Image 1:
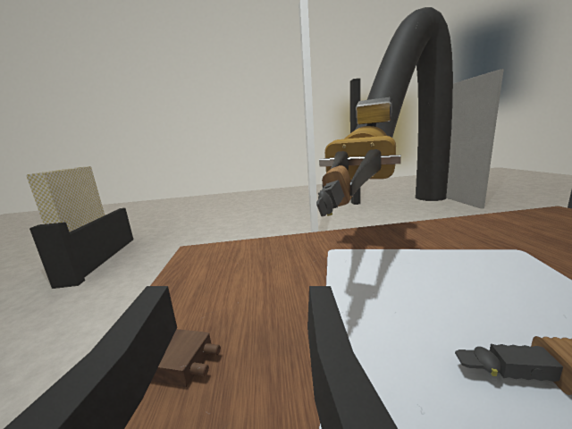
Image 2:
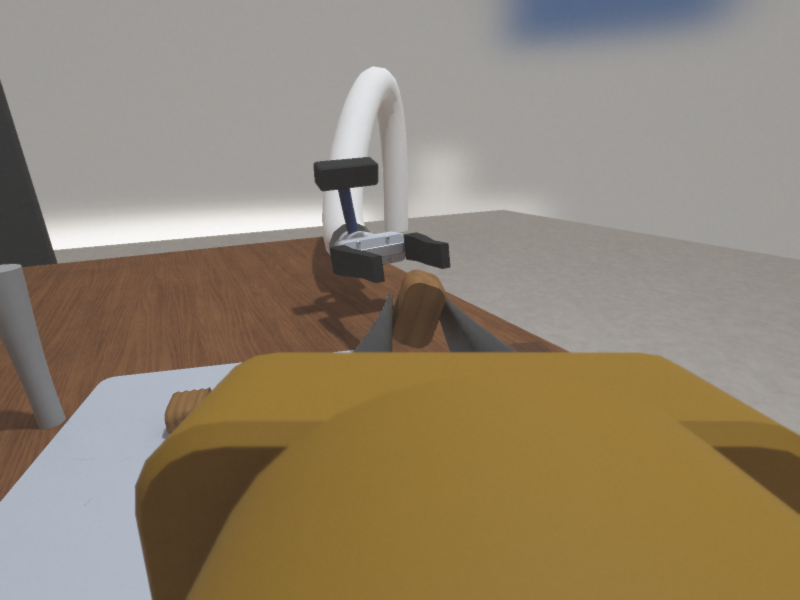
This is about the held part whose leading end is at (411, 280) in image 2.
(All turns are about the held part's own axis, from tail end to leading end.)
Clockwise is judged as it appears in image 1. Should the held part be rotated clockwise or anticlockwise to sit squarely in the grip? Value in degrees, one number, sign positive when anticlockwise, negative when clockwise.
-18
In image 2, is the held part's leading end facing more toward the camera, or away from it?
away
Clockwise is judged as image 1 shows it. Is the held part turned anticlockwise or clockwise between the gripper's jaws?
anticlockwise
